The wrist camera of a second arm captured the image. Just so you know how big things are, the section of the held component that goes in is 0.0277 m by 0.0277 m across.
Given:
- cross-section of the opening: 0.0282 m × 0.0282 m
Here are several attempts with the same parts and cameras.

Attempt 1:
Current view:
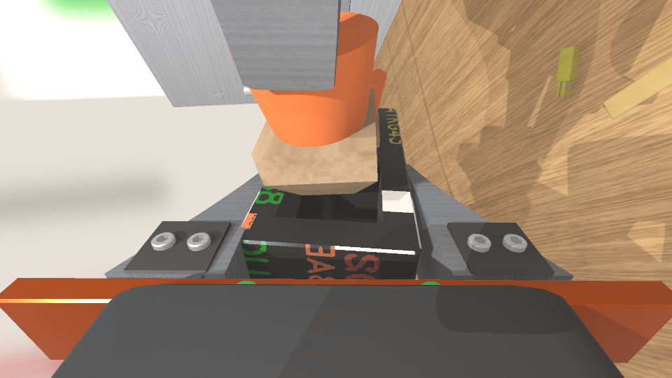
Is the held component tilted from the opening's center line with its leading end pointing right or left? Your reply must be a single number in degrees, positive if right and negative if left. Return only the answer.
7
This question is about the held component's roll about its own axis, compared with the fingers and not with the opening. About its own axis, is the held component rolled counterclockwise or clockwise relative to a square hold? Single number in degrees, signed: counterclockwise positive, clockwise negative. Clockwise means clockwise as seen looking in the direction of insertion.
0
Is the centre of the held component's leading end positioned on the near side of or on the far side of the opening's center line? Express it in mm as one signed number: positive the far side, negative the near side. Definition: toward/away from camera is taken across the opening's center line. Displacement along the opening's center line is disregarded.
2.1
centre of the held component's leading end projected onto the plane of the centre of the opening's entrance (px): (330, 185)
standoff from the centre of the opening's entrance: 3.0 mm

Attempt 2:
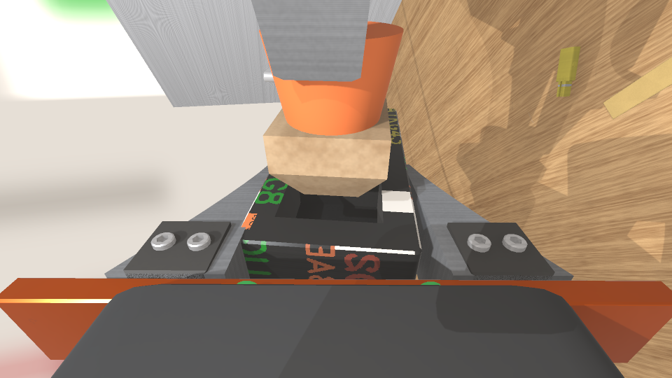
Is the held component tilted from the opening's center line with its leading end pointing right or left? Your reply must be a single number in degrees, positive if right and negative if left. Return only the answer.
0
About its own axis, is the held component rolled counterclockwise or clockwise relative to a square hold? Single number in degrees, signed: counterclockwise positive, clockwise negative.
0
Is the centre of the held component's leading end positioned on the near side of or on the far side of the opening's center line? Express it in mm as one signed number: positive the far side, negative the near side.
0.0
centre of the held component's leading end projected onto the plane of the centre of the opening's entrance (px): (333, 188)
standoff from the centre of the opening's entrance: 3.0 mm

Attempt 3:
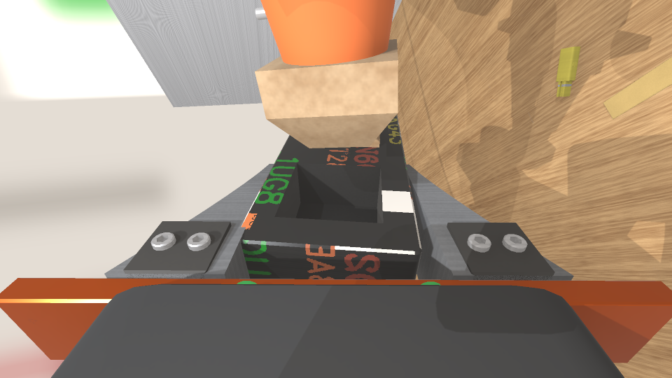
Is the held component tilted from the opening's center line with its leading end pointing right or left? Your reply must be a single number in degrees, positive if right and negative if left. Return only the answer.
6
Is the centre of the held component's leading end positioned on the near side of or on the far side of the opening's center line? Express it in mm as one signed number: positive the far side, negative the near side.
0.0
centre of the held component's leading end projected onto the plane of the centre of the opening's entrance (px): (342, 188)
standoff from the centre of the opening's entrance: 17.2 mm
